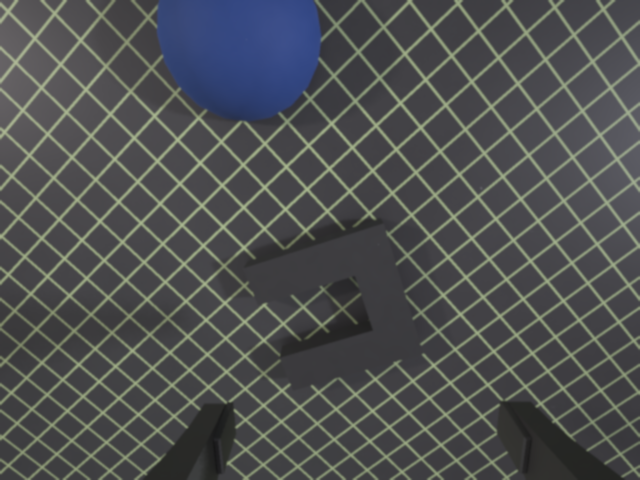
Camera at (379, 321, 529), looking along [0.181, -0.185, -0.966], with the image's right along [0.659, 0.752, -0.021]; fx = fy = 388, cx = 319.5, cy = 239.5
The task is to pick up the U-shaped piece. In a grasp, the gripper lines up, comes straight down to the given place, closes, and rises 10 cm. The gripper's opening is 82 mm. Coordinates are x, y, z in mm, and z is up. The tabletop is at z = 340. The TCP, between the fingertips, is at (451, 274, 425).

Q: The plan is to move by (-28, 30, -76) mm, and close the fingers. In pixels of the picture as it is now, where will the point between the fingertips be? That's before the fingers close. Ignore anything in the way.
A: (362, 232)

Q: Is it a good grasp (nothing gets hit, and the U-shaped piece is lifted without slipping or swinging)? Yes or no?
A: No

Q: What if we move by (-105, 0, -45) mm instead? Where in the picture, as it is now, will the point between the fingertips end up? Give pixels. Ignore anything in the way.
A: (175, 151)

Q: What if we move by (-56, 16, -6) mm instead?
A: (283, 251)
